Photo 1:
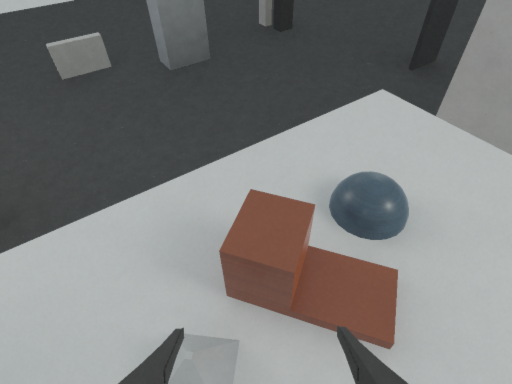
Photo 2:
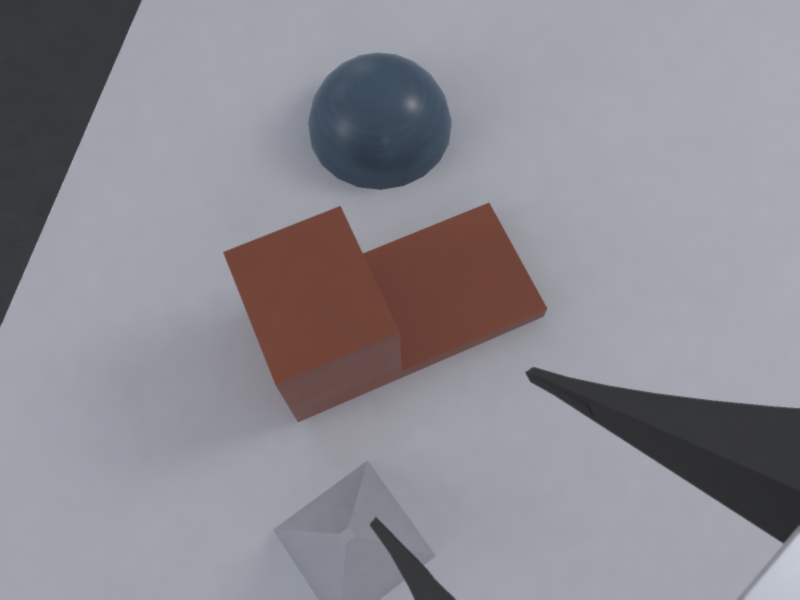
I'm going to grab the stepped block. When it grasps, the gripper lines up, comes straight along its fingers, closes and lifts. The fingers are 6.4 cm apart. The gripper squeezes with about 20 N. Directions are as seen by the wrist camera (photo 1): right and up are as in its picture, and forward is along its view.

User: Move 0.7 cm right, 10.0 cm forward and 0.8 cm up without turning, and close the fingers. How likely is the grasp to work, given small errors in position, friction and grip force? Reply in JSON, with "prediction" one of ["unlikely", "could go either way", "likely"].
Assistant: {"prediction": "could go either way"}
